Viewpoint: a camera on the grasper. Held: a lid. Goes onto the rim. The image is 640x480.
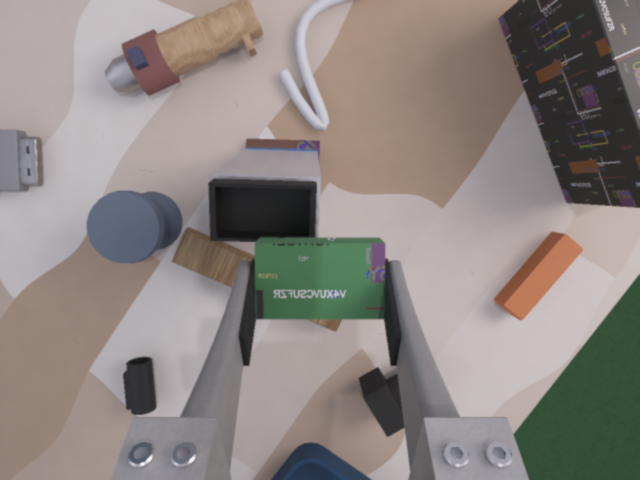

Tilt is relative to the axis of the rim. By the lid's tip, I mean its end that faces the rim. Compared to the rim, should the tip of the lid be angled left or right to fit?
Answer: Left.
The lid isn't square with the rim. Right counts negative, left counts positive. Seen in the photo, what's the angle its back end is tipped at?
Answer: 2°
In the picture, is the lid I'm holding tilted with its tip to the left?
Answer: No
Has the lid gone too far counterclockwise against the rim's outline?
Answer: Yes
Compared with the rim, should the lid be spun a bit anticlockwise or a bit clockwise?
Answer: clockwise
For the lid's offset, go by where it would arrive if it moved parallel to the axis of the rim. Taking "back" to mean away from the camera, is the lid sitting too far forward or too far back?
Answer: too far back
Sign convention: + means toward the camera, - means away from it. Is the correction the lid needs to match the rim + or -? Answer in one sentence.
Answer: The correction is +.
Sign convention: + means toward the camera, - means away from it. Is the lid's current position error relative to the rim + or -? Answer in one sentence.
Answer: The error is -.
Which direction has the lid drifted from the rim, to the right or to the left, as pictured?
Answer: It has drifted to the right.
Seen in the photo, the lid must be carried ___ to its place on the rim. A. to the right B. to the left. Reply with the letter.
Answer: B
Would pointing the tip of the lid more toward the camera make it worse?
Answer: No
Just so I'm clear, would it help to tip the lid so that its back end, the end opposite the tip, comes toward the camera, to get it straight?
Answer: No
